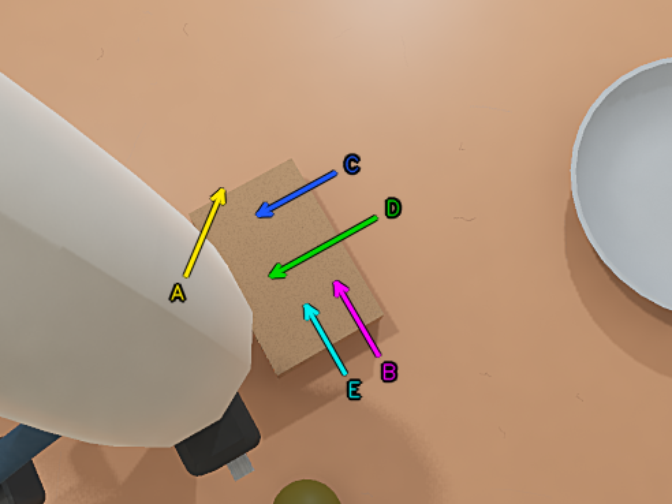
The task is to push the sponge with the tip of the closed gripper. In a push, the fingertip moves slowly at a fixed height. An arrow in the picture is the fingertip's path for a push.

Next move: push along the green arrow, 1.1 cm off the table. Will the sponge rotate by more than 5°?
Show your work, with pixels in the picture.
The push goes from [375, 218] to [271, 275].
In the picture, it goes mostly left.
The center of mass is at [285, 268].
The push's line passes through the center of mass.
Pushing left, through the center of mass, slides it with almost no turn.
Answer: No.
